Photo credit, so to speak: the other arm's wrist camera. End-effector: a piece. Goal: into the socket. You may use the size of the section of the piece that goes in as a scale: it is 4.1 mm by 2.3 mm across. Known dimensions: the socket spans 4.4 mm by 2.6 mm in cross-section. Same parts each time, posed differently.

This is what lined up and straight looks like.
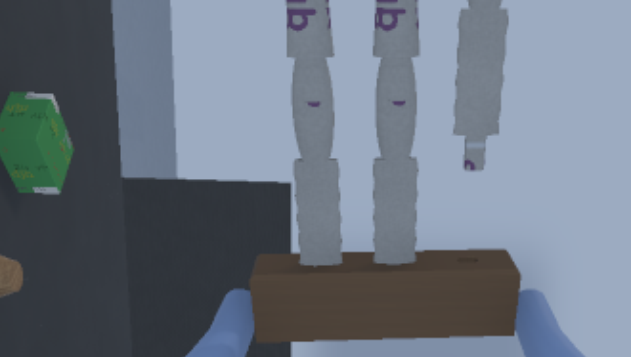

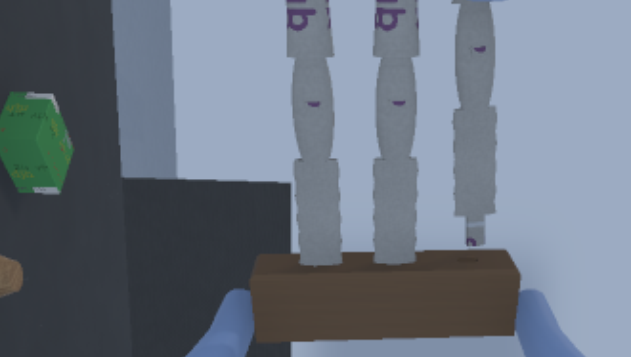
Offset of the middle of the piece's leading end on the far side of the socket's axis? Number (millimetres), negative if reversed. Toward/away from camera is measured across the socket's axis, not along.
4.8
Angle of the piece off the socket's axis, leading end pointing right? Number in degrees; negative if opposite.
4
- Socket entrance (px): [467, 259]
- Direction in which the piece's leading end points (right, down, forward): [0.06, 0.89, 0.46]

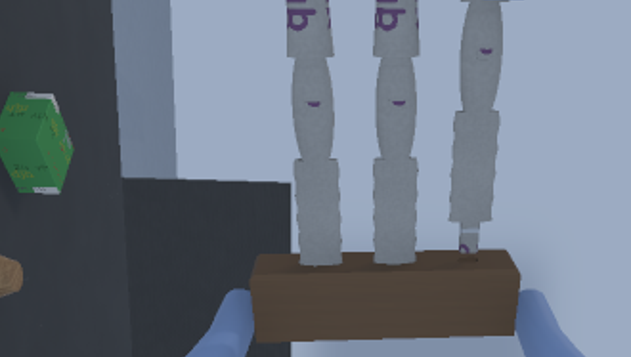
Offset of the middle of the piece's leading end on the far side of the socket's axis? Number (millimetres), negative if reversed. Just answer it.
0.1
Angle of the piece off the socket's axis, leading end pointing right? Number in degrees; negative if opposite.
0
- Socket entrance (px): [467, 259]
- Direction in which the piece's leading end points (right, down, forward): [0.00, 0.88, 0.48]

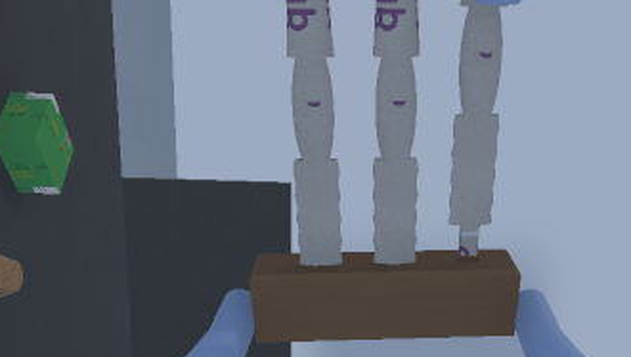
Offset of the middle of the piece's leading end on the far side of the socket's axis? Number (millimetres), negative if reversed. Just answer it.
0.1
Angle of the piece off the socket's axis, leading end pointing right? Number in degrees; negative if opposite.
0
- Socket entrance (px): [467, 259]
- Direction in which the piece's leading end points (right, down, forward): [0.00, 0.88, 0.48]

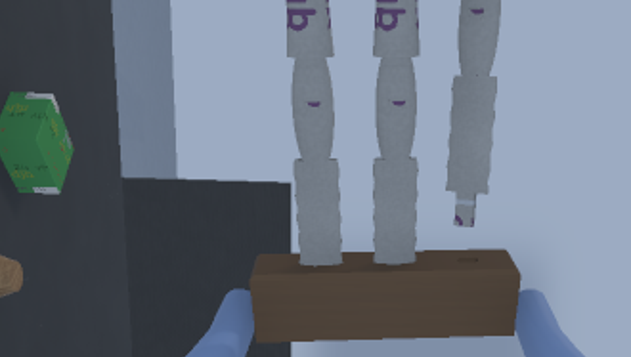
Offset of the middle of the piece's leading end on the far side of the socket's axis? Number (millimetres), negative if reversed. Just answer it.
-1.7
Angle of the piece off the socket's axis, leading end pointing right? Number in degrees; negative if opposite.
-1
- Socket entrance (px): [467, 259]
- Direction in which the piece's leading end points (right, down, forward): [-0.03, 0.94, 0.33]

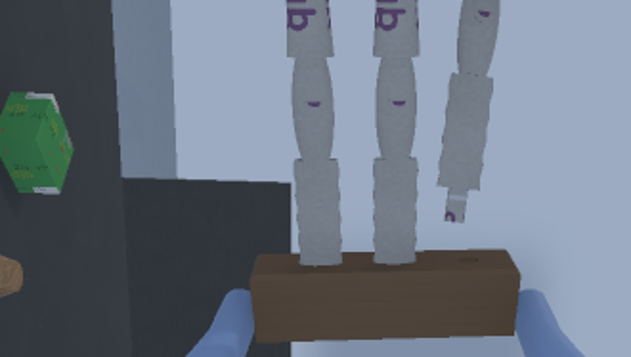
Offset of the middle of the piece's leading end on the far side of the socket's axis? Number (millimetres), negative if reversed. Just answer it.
-1.0
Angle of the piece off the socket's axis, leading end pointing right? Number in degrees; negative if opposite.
-4
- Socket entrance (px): [467, 259]
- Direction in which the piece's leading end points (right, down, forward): [-0.10, 0.98, 0.19]

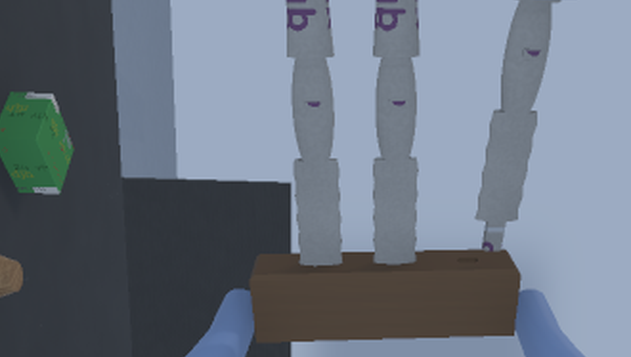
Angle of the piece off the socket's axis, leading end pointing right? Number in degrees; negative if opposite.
-5
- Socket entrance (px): [467, 259]
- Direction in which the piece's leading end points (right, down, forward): [-0.06, 0.82, 0.57]

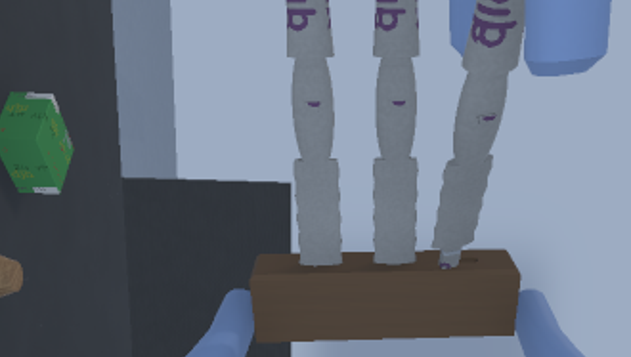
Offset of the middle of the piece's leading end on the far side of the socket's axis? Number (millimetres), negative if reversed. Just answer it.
-4.6
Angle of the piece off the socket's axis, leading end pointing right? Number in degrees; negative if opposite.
-6
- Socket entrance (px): [467, 259]
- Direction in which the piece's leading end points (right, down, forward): [-0.05, 0.55, 0.84]
